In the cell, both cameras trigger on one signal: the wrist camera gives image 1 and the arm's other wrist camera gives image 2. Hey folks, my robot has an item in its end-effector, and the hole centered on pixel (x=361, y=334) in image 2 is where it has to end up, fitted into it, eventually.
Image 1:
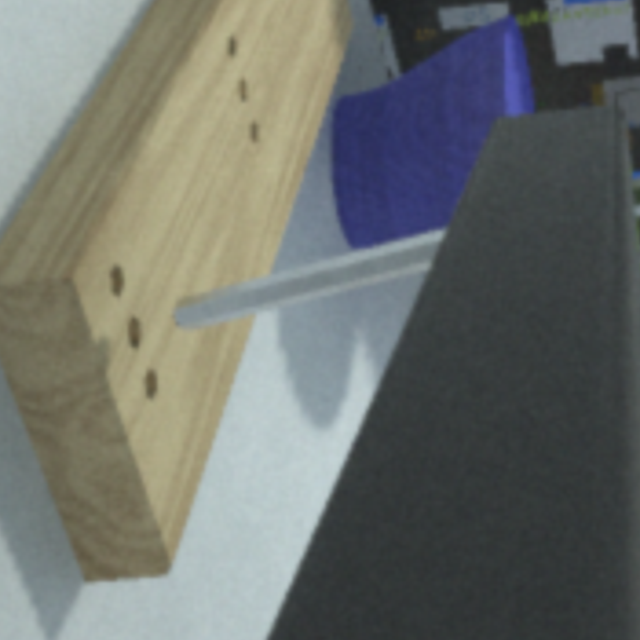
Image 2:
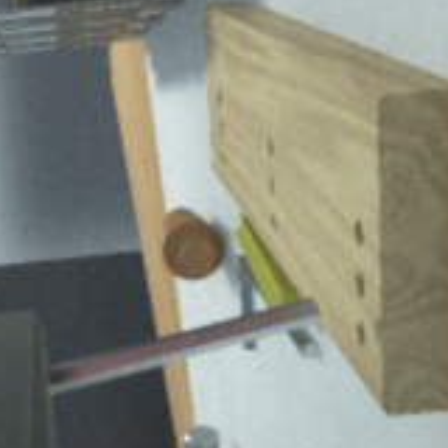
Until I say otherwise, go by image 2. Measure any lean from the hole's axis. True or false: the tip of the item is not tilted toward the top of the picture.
False
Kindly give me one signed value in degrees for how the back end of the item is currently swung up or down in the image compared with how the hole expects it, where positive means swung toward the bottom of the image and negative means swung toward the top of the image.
+9°
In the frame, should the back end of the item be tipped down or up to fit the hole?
up
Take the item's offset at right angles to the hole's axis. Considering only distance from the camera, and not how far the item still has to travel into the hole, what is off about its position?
It is too close to the camera
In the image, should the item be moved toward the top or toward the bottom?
Bottom
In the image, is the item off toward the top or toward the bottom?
Top
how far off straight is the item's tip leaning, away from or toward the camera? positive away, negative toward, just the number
-5°
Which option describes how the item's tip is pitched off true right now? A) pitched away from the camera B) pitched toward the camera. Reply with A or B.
B
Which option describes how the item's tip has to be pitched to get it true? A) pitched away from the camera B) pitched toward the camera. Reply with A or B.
A
